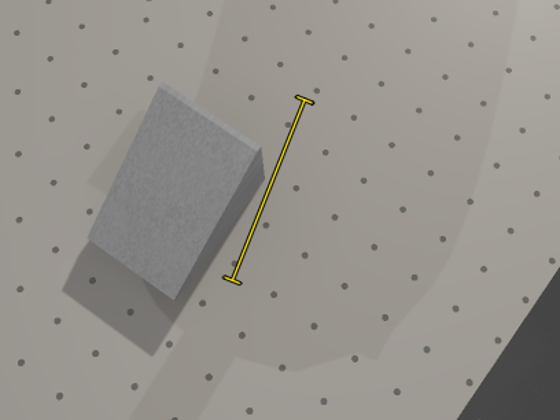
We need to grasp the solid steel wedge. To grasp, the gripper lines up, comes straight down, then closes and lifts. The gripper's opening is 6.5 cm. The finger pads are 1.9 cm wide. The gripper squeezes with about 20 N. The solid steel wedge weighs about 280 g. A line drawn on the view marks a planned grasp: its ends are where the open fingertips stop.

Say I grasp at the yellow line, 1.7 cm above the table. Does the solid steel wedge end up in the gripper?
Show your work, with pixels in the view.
Open fingertips: [232, 280] and [304, 99]
Way in: clear.
The fingers overlap it by 1.6 cm from their tips.
They meet a corner or a slope.
That's too steep for friction to hold.
Answer: No.
